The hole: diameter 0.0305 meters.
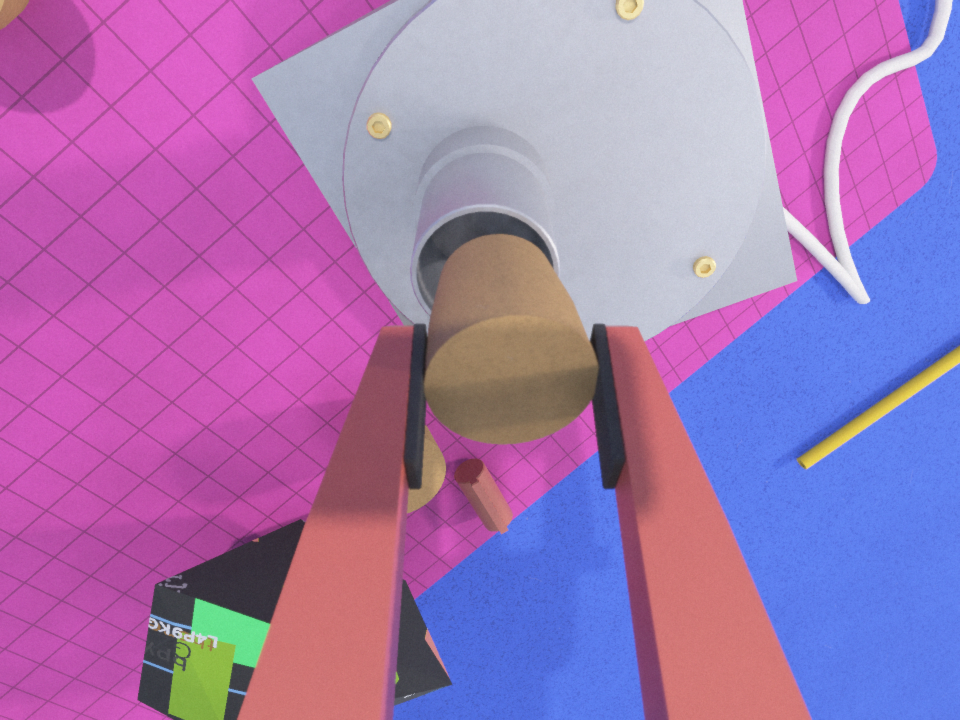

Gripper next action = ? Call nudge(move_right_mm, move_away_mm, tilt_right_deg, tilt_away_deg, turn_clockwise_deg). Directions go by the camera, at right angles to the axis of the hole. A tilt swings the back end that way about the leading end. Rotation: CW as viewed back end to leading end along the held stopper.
nudge(-2.3, -0.2, -4, -5, 0)
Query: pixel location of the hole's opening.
(485, 276)
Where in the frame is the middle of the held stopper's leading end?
(496, 283)
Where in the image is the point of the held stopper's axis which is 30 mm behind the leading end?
(510, 376)
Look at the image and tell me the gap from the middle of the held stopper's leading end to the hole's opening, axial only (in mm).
3 mm
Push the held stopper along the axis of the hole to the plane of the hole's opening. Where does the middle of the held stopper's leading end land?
(495, 276)
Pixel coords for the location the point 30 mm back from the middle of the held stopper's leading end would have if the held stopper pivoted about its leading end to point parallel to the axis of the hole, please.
(499, 364)
